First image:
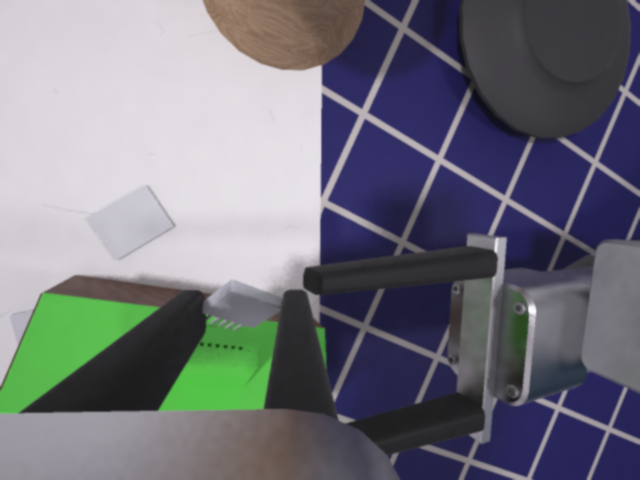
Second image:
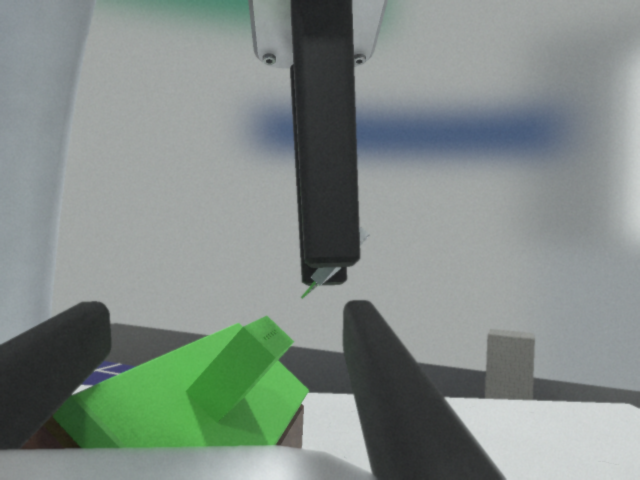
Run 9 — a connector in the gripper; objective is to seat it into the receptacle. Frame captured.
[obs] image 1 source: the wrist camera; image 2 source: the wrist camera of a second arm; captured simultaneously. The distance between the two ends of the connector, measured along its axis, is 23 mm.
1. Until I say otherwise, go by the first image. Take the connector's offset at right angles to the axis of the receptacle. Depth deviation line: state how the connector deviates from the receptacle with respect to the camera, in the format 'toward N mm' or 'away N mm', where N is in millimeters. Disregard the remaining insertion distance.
toward 1.4 mm
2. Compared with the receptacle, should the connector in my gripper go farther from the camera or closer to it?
It should go farther from the camera.
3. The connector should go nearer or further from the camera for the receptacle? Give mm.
Further, 1.4 mm.
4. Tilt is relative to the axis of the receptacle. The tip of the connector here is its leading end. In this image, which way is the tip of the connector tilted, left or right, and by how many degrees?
Left, 20 degrees
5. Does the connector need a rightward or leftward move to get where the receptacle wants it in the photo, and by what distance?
Rightward, 4.3 mm
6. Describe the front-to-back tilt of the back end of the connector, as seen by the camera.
Leaning away from the camera
